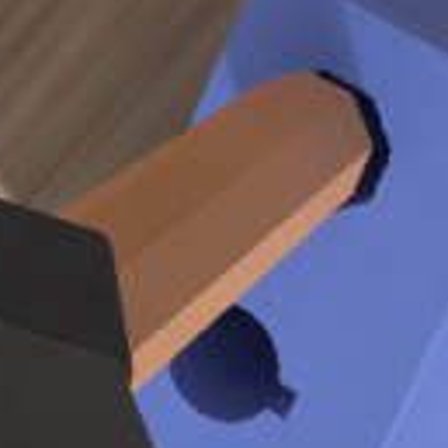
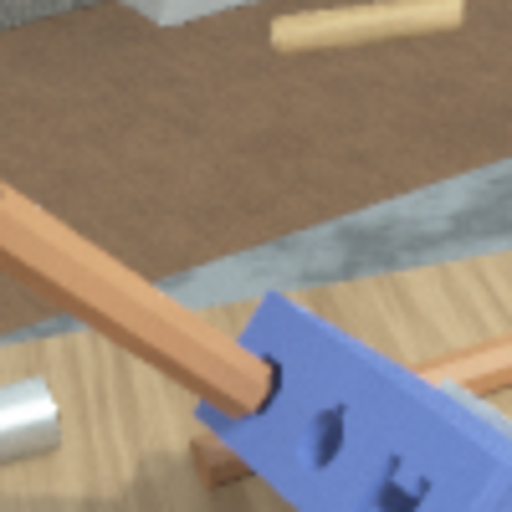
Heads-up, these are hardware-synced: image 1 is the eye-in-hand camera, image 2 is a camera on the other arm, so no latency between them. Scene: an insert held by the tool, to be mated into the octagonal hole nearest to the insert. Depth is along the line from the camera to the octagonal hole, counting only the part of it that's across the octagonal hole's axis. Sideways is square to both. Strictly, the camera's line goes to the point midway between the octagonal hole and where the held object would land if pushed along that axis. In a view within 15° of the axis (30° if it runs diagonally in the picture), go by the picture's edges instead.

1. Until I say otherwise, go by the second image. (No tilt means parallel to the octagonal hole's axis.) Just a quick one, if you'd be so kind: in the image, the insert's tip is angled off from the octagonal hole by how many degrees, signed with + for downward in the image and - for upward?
+5°

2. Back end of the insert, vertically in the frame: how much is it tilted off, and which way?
5°, up

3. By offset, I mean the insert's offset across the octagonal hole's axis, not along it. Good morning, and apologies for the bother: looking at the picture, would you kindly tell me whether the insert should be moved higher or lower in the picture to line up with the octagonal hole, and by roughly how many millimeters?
Higher, by 1.2 mm
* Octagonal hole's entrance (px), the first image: (322, 142)
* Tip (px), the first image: (303, 138)
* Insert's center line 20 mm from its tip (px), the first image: (235, 190)
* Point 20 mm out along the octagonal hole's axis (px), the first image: (241, 183)
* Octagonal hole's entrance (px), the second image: (256, 387)
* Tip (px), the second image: (245, 388)
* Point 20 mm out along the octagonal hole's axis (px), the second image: (182, 347)
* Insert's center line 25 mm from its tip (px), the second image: (156, 329)
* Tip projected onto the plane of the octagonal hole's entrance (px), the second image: (253, 392)
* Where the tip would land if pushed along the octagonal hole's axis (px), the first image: (311, 134)
